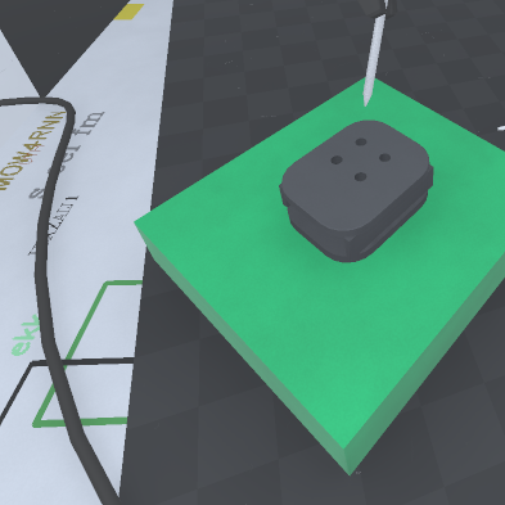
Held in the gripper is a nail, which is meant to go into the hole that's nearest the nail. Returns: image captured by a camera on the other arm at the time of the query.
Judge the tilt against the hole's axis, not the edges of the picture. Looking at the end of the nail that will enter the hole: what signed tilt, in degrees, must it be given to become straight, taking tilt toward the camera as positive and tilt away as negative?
-29°
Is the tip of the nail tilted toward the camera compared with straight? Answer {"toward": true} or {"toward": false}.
{"toward": true}
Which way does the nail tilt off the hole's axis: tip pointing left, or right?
Left
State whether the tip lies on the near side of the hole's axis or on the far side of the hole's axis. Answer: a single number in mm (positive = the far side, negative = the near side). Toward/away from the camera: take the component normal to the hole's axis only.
0.3
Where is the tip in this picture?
x=365, y=106
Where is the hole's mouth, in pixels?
x=361, y=142
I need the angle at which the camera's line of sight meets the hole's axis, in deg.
46°
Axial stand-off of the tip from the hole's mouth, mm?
22.0 mm
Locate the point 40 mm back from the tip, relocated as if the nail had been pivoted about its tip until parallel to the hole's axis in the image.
x=360, y=31
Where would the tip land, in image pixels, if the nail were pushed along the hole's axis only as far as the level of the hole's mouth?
x=367, y=141
